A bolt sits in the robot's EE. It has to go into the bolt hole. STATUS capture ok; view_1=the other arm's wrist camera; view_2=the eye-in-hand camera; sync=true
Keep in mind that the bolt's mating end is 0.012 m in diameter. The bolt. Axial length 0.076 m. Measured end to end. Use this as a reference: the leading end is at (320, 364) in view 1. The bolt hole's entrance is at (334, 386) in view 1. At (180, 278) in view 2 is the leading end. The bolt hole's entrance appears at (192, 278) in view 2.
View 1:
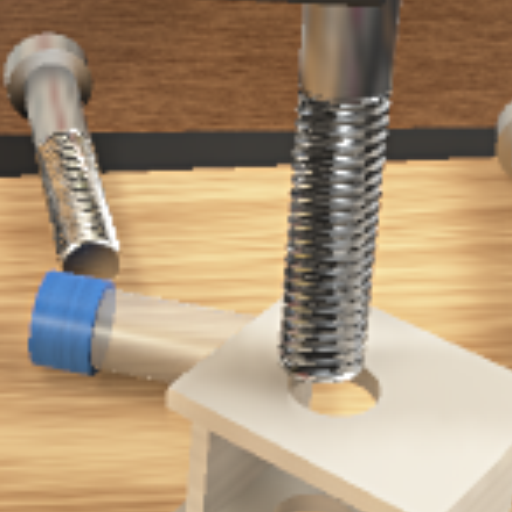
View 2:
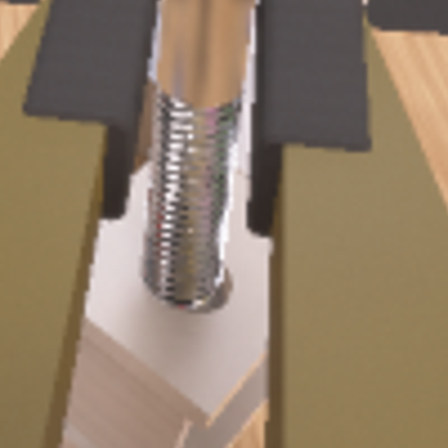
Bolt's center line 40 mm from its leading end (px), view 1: (344, 85)
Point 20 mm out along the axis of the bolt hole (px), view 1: (350, 267)
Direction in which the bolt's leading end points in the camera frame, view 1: [-0.01, 0.87, 0.49]
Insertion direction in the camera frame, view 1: [-0.02, 0.78, 0.63]
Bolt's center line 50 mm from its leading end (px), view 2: (207, 16)
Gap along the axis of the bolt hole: 1.9 mm
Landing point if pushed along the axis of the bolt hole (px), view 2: (177, 286)
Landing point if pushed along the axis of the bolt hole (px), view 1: (319, 375)
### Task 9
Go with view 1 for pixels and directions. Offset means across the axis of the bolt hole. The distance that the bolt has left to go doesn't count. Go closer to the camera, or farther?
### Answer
Closer.
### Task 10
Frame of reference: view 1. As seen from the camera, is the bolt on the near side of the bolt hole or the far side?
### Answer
far
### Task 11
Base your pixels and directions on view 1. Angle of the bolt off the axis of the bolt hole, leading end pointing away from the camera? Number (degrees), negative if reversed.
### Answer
-9
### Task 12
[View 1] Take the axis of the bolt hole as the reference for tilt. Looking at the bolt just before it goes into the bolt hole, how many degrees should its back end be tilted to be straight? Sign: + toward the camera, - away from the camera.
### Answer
+9°
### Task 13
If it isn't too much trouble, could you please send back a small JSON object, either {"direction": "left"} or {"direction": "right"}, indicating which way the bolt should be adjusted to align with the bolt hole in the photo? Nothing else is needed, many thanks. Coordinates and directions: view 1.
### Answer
{"direction": "right"}
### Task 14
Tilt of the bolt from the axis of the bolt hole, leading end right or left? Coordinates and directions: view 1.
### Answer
Right
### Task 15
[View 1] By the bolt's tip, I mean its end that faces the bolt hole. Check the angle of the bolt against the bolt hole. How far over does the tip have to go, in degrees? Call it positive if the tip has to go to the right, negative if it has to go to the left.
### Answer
-2°
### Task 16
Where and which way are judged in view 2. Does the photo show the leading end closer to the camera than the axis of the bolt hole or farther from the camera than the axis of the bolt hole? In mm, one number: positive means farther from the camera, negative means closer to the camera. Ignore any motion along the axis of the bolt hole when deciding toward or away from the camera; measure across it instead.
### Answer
-2.5
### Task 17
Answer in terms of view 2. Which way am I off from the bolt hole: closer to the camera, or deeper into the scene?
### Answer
Closer to the camera.
